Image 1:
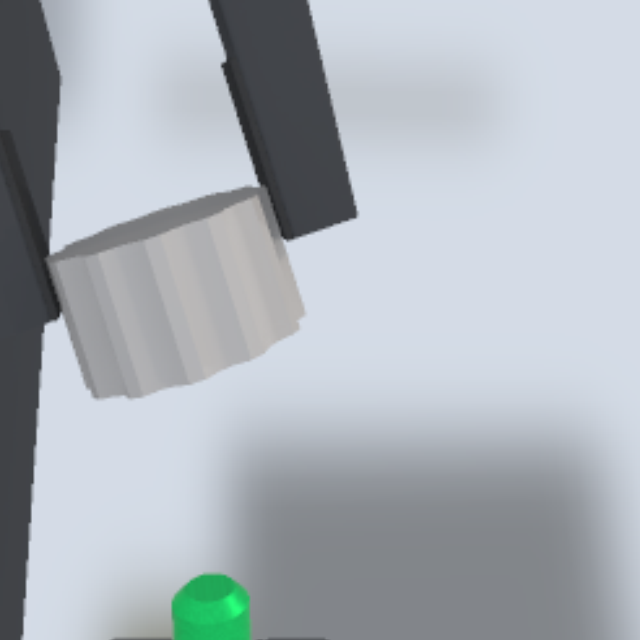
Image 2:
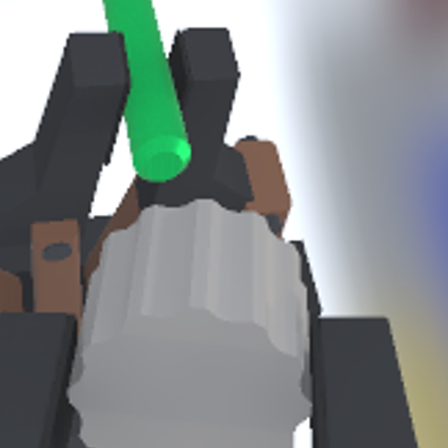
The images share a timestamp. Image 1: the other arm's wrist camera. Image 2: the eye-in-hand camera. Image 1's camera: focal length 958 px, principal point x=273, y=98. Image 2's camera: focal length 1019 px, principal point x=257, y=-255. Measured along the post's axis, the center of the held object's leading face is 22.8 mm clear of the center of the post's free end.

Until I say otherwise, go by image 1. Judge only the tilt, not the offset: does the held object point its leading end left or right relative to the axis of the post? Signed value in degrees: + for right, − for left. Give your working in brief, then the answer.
Leading end at x=197, y=349
10 mm back along its center line: x=168, y=258
If it were straight, that would be at x=193, y=254
The difference has a component of 25.0 px left
At about 9.69 px/mm, that's 25.0 / 9.69 = 2.6 mm
Its back end leans asin(2.6 / 10) = 15° that way, so its leading end points right
Answer: 15

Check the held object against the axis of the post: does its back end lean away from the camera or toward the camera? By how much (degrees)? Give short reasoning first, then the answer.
If it were straight, the held object would be seen about 72° from end-on
It's seen about 76° from end-on
Its back end leans 76 - 72 = 4° away from the camera, so its leading end points toward the camera
Answer: 4° away

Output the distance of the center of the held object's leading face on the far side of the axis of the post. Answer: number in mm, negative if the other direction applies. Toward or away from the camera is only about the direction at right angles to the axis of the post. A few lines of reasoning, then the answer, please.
Image 1: leading end at x=197, y=349, post at x=210, y=587
Image 2: leading end at x=198, y=286, post at x=163, y=166
Let g be the gap along the axis, d the offset away from image 1's camera, and s the offset to the right in image 1
s ≈ -0.2 mm
In image 1 it looks 22.2 mm out along the axis: 0.86 g + 0.51 d = 22.2
In image 2 it looks 12.9 mm out along the axis: 0.72 g - 0.68 d + 0.15 s = 12.9
Solving: g = 22.8 mm, d = 5.1 mm
Answer: 5.1
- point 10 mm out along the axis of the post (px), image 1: x=205, y=490
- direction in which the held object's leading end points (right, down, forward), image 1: [0.30, 0.95, 0.02]
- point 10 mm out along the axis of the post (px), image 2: x=177, y=227
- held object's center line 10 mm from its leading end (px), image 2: x=192, y=366
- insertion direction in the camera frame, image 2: [-0.25, -0.38, 0.89]
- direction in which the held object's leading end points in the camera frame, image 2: [0.00, -0.31, 0.95]
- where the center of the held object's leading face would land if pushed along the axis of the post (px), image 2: x=164, y=137
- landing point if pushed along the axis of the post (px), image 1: x=207, y=560
